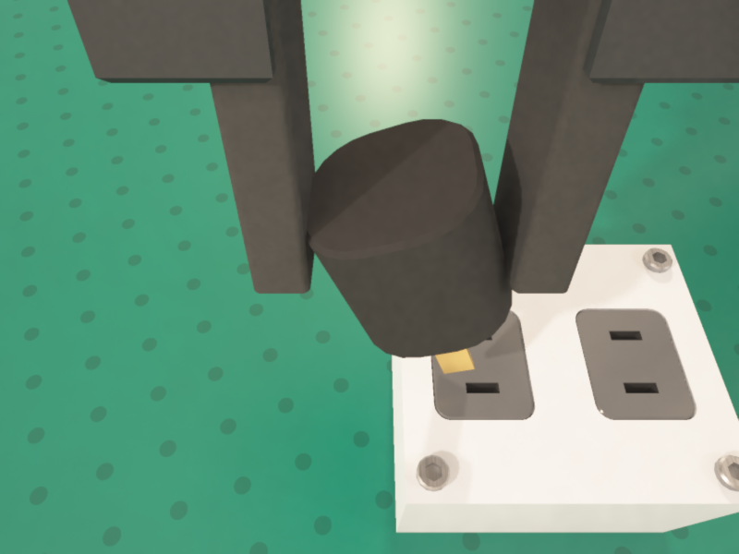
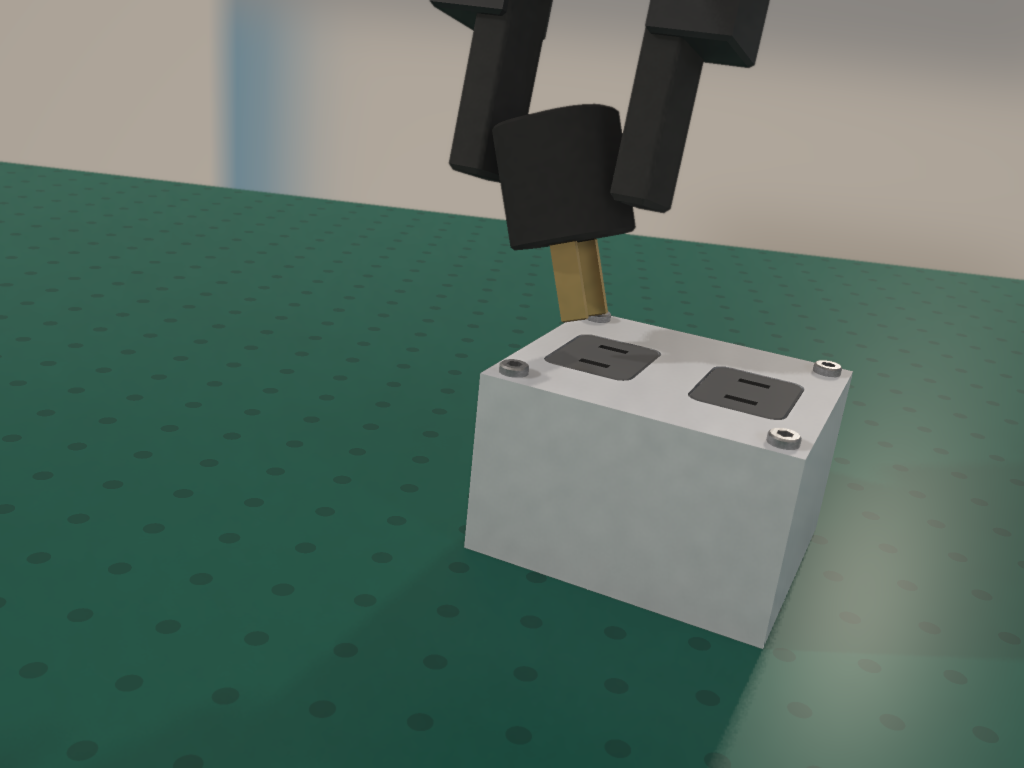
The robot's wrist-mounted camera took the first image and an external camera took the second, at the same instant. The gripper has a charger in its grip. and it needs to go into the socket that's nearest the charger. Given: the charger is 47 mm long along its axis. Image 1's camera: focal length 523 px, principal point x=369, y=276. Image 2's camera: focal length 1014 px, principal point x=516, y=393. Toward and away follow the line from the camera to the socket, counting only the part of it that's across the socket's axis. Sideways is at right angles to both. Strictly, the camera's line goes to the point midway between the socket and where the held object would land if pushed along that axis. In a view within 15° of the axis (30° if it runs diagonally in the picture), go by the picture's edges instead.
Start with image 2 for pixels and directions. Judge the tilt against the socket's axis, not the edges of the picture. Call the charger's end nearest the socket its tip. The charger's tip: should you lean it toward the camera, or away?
away
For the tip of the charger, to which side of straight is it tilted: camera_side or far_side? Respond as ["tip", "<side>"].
["tip", "camera_side"]
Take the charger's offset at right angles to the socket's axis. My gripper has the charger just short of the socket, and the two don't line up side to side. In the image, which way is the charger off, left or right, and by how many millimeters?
Left, 5.6 mm
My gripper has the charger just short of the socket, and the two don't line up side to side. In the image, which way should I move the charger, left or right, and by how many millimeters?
Right, 5.6 mm
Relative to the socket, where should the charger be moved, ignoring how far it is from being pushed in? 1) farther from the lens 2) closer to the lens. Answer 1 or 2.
2
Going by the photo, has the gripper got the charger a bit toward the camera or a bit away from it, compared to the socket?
A bit away from the camera, 2.7 mm.
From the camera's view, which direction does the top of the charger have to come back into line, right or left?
Right
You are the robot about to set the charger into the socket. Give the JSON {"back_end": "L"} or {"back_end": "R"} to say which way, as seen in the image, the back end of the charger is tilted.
{"back_end": "L"}
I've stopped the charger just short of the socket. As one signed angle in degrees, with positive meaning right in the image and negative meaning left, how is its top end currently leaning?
-16°
